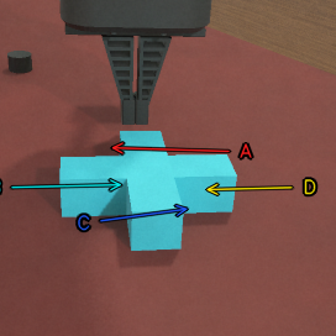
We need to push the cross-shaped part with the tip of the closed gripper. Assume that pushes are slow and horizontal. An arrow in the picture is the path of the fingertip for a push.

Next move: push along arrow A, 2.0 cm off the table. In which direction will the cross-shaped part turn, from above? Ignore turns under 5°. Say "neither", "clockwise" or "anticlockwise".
anticlockwise

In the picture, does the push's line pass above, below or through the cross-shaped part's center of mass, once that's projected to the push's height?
Above it

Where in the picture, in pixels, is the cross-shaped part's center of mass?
[147, 184]

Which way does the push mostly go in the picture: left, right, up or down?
left

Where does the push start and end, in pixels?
From [229, 151] to [112, 147]
